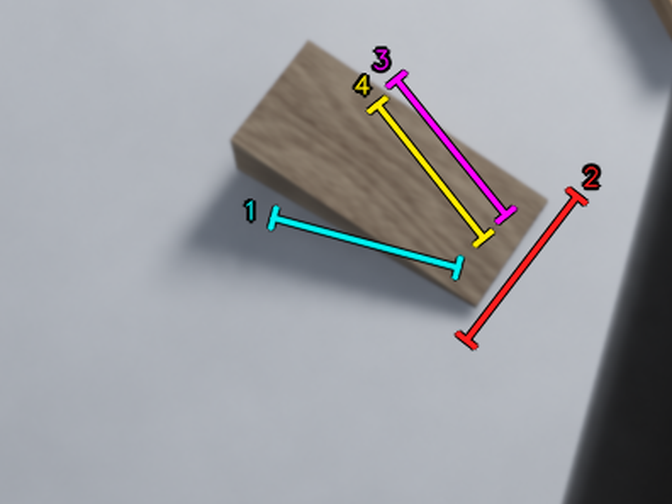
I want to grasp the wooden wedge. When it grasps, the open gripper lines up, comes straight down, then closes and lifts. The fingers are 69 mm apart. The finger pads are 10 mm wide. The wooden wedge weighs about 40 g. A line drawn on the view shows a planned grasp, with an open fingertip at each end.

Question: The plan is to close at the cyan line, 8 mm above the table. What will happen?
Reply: It slips out as the fingers close.
